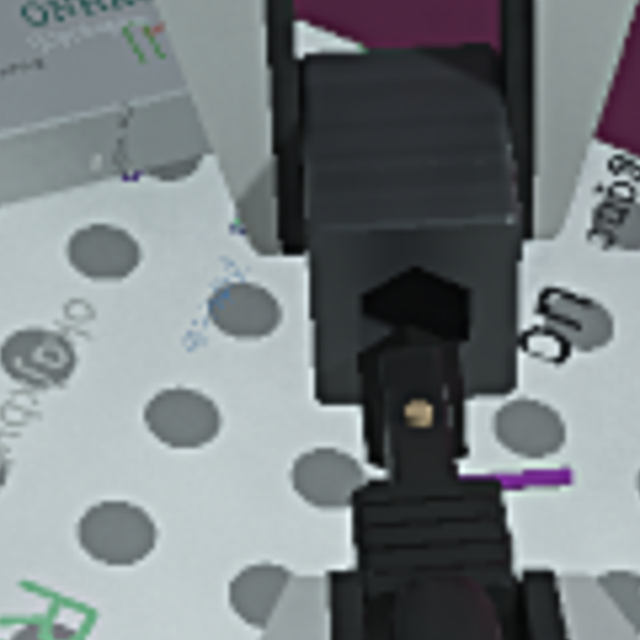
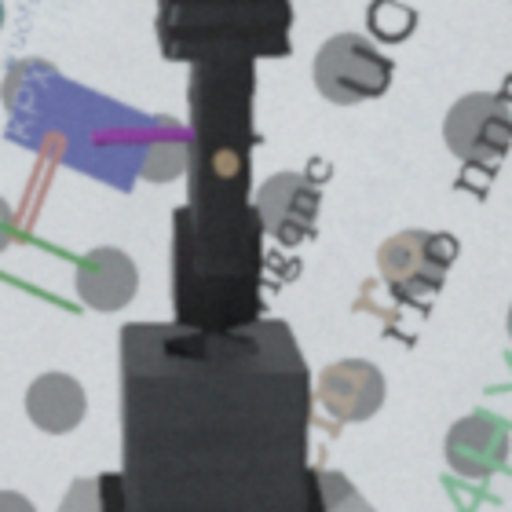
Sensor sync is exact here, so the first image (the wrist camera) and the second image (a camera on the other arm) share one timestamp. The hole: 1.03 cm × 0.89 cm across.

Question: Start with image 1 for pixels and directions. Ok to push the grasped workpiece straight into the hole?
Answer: Not yet. Tilt the grasped workpiece's back end 11° away from the camera, pivoting on its tip. Move the grasped workpiece 1 mm right and 4 mm towards the camera. Then guide it straight in.
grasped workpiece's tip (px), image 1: (408, 373)
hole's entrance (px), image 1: (415, 317)
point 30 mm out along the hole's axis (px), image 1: (439, 582)
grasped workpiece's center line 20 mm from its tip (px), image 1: (424, 505)
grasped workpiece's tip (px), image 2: (214, 312)
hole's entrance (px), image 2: (210, 346)
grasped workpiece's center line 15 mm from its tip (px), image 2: (218, 159)
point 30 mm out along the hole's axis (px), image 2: (213, 4)
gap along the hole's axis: 2 mm
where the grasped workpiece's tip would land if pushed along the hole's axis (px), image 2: (214, 333)
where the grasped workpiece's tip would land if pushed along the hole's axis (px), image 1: (407, 356)
